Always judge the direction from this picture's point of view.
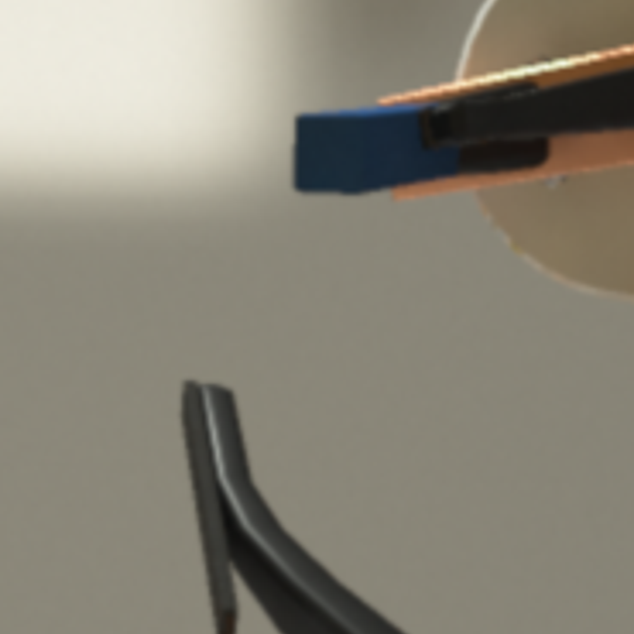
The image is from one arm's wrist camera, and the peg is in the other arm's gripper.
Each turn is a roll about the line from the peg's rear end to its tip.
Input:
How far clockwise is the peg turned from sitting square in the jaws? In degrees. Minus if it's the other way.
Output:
10.6
